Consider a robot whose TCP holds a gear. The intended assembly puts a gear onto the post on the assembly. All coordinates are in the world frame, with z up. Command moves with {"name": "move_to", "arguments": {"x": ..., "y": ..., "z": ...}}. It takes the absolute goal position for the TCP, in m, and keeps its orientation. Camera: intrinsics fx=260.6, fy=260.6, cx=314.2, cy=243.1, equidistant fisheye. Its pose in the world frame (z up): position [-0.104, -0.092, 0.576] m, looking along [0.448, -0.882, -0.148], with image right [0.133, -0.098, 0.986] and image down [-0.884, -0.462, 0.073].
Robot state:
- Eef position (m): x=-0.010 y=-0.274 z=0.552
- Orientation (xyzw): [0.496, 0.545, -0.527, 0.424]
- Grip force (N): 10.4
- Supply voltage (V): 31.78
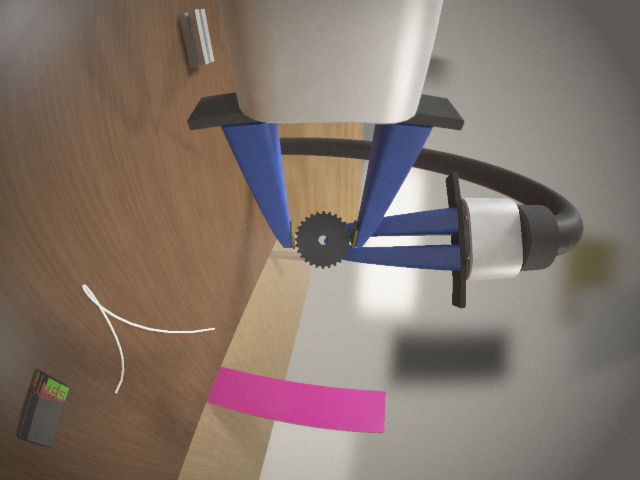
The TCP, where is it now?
x=-0.010 y=-0.274 z=0.552

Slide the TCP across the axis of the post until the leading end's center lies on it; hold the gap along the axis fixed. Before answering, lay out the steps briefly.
Now at x=-0.010 y=-0.274 z=0.552
Move by x=0.000 y=0.000 z=0.003
x: -0.010 + 0.000 = -0.010
y: -0.274 + 0.000 = -0.274
z: 0.552 + 0.003 = 0.555
=> {"name": "move_to", "arguments": {"x": -0.010, "y": -0.274, "z": 0.555}}
